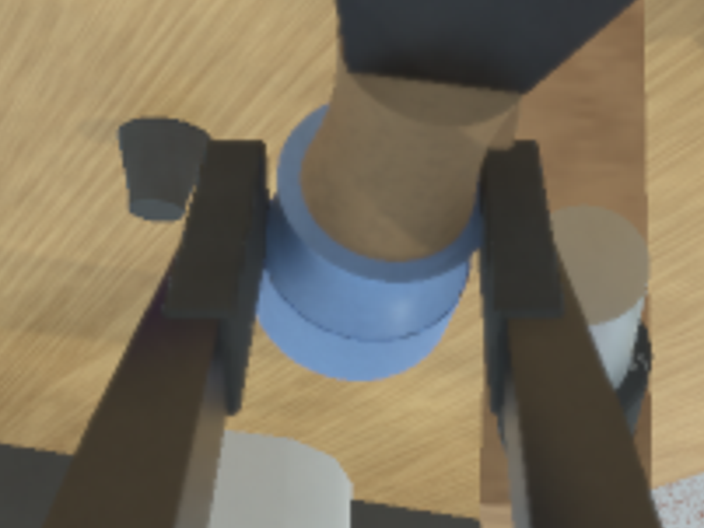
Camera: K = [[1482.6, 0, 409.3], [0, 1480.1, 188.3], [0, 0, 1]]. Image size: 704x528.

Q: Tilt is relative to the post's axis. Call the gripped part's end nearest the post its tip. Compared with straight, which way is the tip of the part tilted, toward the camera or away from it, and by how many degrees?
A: Toward the camera, 7°
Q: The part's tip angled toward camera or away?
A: toward
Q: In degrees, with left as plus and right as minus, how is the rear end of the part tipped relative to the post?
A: -15°
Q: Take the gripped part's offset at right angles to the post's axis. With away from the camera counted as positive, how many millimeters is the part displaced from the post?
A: -2.2 mm
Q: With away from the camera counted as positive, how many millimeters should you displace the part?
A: 2.2 mm
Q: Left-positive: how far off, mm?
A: 25.3 mm
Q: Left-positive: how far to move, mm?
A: -25.3 mm
